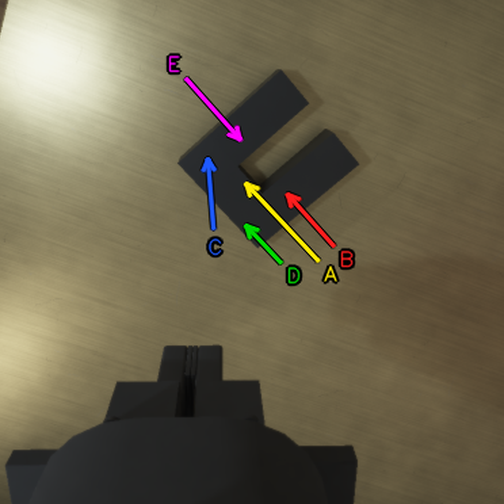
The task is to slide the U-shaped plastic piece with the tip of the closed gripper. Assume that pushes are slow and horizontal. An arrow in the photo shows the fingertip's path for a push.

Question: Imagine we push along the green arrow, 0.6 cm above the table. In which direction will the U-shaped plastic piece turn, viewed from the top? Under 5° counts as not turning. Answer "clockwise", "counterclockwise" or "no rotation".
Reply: clockwise
